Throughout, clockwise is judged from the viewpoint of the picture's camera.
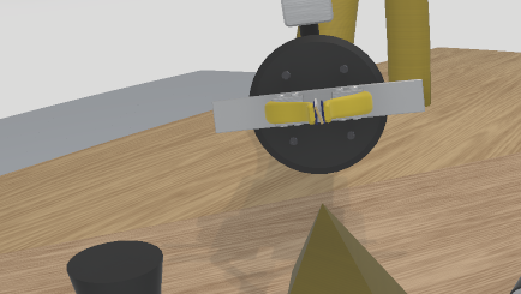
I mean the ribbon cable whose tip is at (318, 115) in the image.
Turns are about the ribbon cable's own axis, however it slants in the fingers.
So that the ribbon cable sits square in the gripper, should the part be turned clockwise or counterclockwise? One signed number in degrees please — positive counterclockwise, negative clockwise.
-16
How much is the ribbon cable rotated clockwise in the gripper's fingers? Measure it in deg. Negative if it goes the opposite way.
-16
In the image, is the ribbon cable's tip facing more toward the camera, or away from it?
toward
